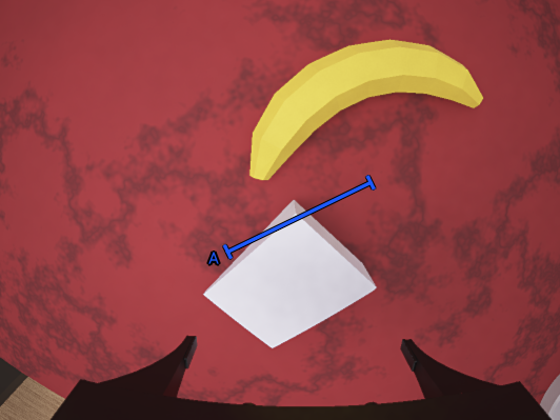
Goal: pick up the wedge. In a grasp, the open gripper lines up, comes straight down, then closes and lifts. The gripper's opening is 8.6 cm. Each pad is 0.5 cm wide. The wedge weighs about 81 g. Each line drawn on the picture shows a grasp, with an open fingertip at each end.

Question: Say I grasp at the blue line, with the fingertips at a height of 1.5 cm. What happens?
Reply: A finger catches its edge, and pushes it aside.
